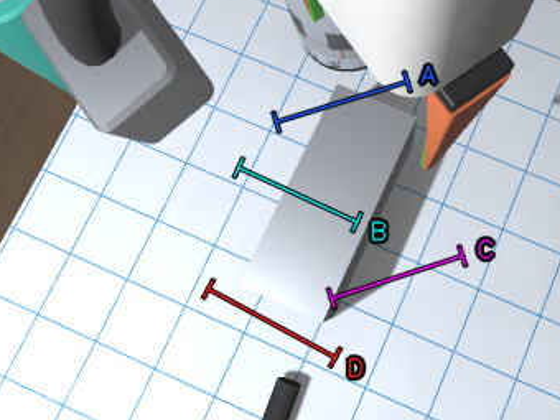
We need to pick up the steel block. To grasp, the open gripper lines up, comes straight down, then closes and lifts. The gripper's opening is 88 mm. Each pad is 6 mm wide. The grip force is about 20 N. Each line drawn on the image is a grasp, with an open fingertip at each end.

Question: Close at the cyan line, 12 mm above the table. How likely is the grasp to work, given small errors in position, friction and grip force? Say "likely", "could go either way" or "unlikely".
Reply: unlikely
